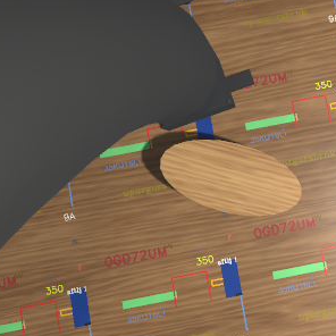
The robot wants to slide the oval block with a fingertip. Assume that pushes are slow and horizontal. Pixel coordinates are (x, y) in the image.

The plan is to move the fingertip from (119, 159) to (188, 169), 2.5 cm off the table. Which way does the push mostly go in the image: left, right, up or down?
right

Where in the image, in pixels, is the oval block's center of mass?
(232, 176)

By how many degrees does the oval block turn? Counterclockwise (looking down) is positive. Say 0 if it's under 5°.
0
